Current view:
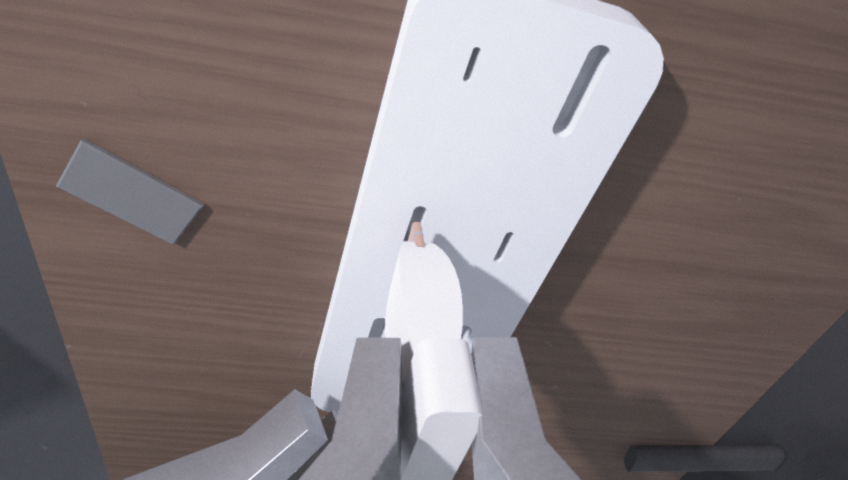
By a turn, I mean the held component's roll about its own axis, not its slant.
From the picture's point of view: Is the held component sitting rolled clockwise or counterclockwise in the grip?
clockwise

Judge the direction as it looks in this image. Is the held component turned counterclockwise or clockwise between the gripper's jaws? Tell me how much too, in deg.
12° clockwise

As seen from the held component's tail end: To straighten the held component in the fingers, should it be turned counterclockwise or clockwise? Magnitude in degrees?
12° counterclockwise

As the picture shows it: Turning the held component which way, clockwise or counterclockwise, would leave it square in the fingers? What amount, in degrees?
12° counterclockwise
